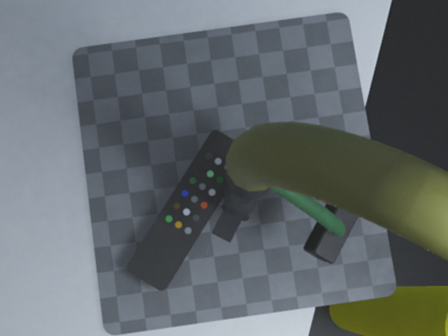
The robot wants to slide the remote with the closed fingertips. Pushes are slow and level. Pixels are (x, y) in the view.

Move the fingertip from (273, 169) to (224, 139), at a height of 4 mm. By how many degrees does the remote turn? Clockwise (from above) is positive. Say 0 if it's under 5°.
-21
